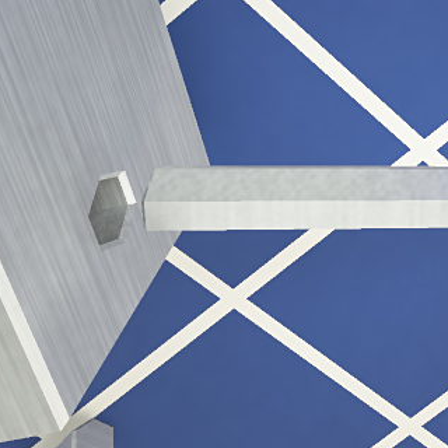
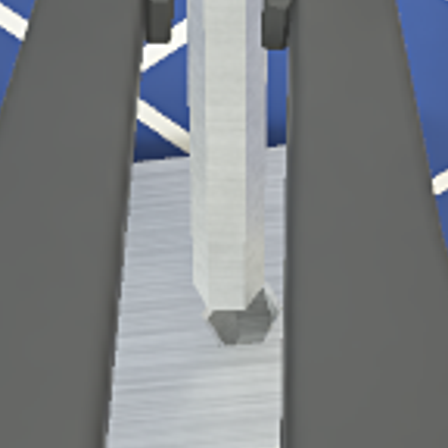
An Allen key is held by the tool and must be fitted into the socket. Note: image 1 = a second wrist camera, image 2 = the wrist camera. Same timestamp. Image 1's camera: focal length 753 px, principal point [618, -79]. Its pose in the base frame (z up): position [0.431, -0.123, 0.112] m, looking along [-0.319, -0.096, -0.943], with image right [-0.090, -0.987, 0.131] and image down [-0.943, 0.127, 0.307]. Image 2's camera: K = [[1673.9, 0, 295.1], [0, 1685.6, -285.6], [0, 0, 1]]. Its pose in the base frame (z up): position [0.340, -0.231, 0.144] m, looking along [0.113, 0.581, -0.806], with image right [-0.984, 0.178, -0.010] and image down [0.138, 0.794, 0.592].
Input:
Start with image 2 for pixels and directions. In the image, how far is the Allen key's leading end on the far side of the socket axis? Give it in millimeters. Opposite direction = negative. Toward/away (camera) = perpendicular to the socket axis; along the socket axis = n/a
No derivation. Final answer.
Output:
0.4

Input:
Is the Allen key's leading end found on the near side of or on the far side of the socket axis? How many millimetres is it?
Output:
Far side, 0.4 mm

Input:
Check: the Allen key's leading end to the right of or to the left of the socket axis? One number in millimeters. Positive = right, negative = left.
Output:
-0.6

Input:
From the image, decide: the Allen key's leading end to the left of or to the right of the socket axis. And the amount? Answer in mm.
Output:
Left, 0.6 mm
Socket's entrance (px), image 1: [113, 209]
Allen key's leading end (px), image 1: [153, 197]
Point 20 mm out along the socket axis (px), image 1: [288, 182]
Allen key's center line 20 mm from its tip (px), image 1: [331, 196]
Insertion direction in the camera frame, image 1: [-0.99, 0.13, -0.10]
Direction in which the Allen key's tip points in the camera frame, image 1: [-0.98, -0.06, -0.17]
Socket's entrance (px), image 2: [242, 311]
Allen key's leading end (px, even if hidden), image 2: [228, 286]
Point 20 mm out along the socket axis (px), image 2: [205, 200]
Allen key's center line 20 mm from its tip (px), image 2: [227, 167]
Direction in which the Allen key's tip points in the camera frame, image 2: [-0.02, 0.81, 0.58]
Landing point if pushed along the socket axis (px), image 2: [236, 310]
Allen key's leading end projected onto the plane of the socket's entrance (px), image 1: [112, 203]

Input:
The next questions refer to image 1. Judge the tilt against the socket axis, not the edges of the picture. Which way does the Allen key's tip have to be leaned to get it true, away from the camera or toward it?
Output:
Away
